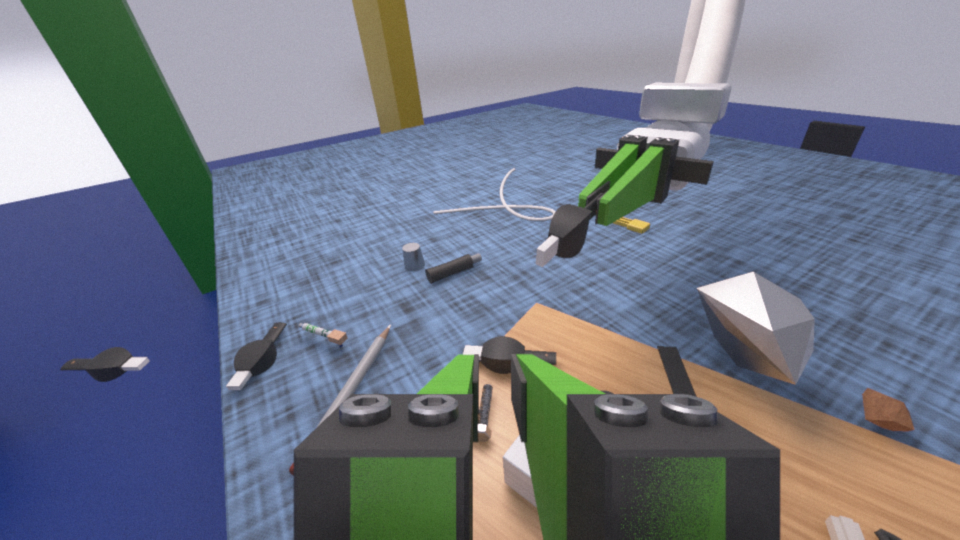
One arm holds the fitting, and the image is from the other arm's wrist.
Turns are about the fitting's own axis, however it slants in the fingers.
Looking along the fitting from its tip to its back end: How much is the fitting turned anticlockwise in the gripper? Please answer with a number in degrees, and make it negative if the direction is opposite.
-7.5
